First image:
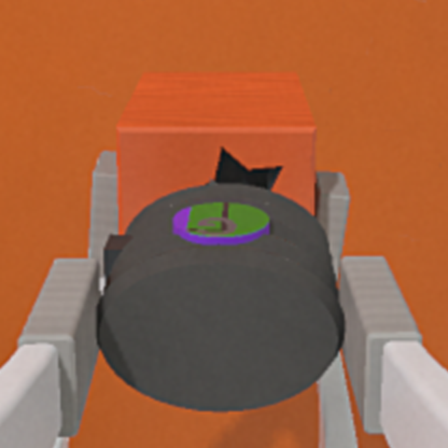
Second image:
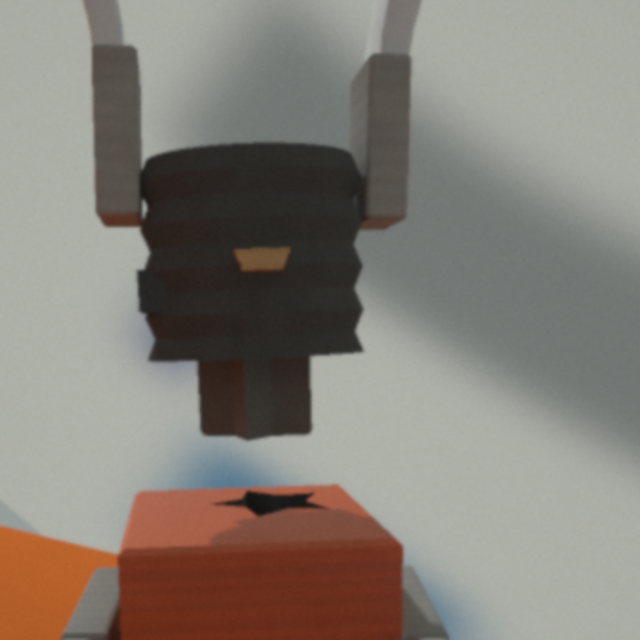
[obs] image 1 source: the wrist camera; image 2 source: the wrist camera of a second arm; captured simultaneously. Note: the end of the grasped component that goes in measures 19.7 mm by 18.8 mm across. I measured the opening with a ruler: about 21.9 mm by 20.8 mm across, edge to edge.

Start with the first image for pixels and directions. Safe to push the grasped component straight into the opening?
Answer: No. Shift the grasped component 2 mm right and 1 mm toward the camera. Then slide it straight in.
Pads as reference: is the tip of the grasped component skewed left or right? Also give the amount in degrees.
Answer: Right, 2 degrees
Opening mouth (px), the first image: [238, 196]
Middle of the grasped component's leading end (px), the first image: [227, 224]
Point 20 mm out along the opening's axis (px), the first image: [239, 231]
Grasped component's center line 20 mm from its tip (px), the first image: [224, 266]
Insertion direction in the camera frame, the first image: [0.01, -0.23, 0.97]
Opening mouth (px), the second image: [271, 501]
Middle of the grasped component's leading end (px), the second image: [259, 432]
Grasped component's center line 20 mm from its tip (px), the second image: [254, 318]
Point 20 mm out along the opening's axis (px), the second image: [270, 391]
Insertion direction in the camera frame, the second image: [0.02, 0.99, 0.14]
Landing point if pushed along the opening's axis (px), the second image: [260, 504]
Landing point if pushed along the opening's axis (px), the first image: [227, 202]
